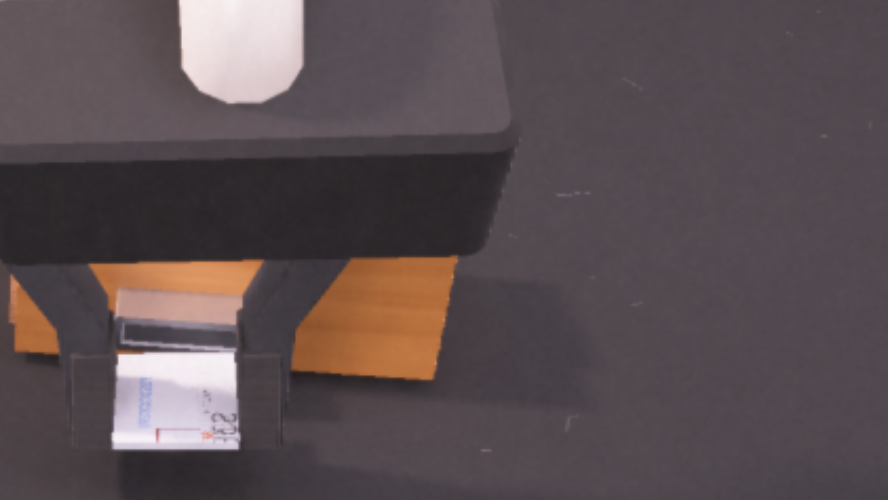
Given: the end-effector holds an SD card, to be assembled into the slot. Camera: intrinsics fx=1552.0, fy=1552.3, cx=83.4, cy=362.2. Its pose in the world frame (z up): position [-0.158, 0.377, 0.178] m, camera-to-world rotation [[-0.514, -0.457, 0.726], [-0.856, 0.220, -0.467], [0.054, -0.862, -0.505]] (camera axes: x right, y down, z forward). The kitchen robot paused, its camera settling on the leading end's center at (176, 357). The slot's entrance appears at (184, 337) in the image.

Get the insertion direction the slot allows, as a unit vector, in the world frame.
[0.83, -0.55, 0.00]
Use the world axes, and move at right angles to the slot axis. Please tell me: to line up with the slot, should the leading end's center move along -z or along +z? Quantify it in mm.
-z, 0.2 mm
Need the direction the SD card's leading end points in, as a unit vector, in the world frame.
[0.83, -0.56, 0.03]
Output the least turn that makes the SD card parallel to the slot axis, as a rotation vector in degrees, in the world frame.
[1, 1, 0]
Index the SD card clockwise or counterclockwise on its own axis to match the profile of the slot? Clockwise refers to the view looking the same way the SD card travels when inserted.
clockwise
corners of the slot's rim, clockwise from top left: (124, 325), (246, 333), (244, 350), (123, 341)
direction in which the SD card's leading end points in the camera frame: [0.05, -0.52, 0.85]
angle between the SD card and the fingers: 92 degrees
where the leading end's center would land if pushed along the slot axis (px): (175, 336)
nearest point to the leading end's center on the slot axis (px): (185, 358)
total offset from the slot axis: 1.9 mm
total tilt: 1 degree
